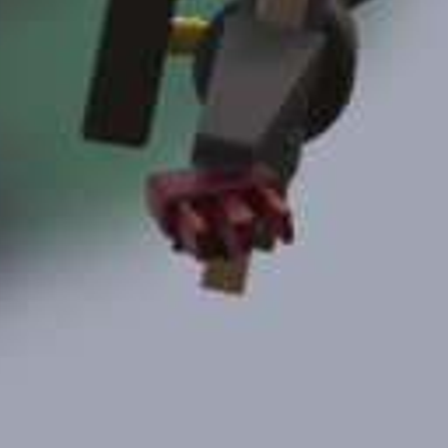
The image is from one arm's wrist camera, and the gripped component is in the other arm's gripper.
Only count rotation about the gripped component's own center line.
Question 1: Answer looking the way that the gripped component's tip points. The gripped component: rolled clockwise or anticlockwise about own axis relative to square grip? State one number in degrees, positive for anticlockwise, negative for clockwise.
-16.2
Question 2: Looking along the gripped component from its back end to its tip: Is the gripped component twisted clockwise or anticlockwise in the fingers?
clockwise
